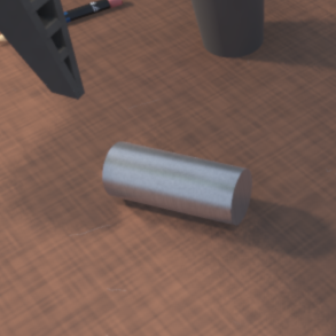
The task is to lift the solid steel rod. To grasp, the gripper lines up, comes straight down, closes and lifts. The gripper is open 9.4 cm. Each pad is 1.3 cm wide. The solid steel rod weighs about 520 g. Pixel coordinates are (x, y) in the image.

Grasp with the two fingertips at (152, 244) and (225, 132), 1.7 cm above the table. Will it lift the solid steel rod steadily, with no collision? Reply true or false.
true
